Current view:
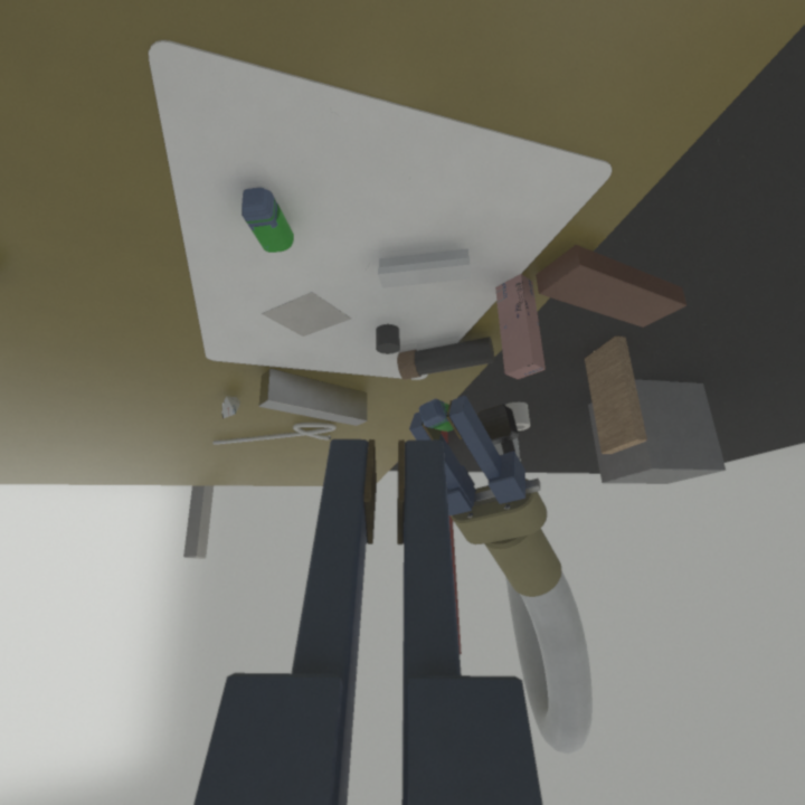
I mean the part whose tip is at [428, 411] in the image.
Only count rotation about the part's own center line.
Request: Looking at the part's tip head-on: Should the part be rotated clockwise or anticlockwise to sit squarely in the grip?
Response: Clockwise
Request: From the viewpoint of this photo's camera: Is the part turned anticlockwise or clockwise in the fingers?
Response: Anticlockwise
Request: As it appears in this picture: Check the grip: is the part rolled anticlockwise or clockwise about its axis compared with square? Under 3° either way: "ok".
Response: Anticlockwise
